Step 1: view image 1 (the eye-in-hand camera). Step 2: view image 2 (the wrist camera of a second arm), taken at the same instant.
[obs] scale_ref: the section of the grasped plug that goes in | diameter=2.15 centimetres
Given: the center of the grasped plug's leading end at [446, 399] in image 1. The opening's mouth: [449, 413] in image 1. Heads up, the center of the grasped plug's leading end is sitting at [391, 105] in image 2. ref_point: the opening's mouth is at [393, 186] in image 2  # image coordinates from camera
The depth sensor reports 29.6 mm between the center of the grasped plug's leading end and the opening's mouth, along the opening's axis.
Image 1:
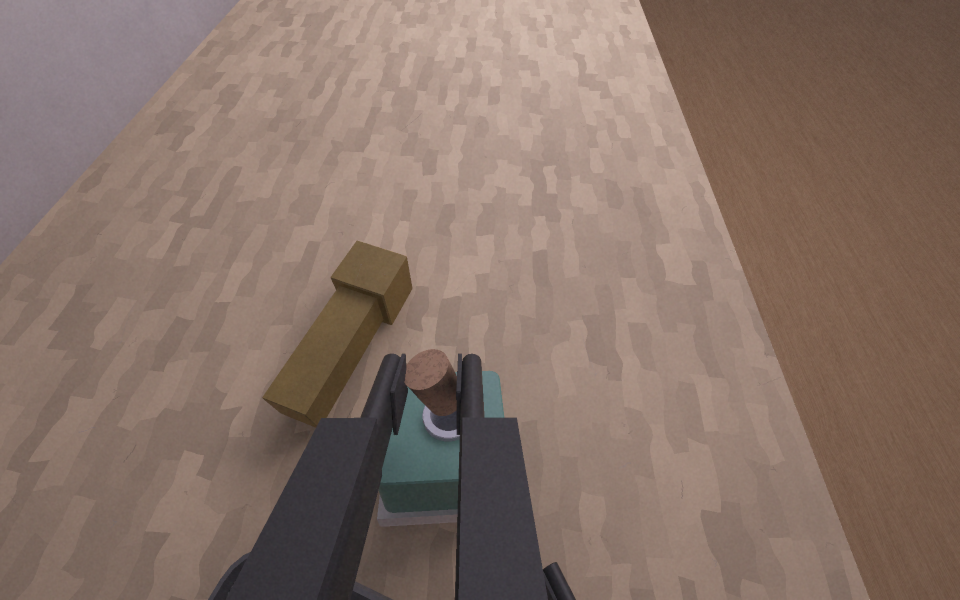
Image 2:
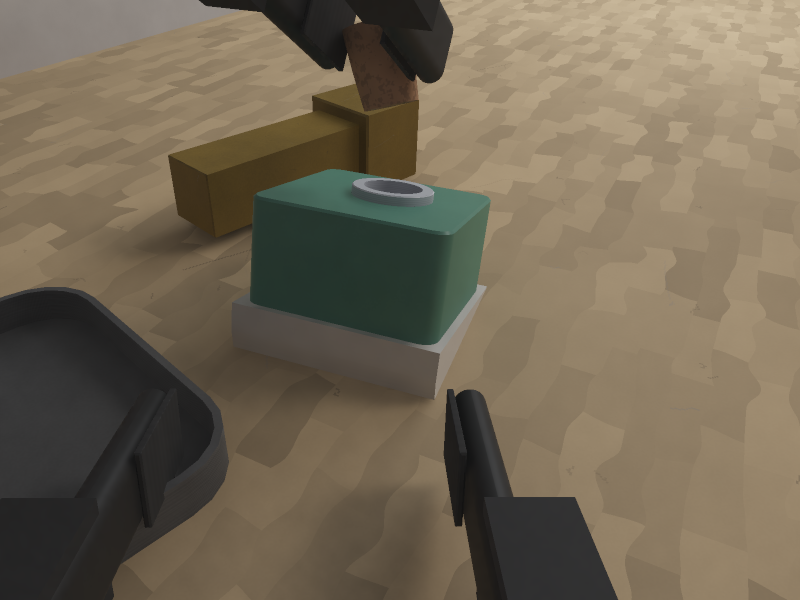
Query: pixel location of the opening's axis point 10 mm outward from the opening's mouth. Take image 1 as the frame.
[448, 403]
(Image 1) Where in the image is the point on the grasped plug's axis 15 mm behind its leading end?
[435, 382]
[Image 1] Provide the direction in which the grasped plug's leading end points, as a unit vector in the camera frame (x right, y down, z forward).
[0.31, 0.69, 0.65]
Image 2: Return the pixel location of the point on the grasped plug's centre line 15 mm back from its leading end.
[382, 60]
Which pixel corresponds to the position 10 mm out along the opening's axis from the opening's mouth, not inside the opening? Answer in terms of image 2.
[396, 159]
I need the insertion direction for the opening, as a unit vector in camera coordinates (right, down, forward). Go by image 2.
[-0.11, 0.93, 0.36]
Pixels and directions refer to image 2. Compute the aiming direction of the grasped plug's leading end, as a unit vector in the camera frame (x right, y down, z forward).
[0.20, 0.95, 0.24]
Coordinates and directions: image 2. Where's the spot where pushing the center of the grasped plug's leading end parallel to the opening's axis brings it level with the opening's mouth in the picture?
[382, 190]
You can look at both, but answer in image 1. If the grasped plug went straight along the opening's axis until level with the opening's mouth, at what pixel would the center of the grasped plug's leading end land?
[448, 428]
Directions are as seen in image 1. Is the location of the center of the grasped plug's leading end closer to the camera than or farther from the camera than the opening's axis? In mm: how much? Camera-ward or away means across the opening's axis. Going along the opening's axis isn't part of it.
9.6 mm closer
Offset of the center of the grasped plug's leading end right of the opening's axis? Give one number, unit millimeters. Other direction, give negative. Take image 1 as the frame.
-1.1
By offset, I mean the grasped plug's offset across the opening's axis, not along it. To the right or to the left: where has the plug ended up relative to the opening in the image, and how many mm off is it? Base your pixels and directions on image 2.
To the left, 3.7 mm
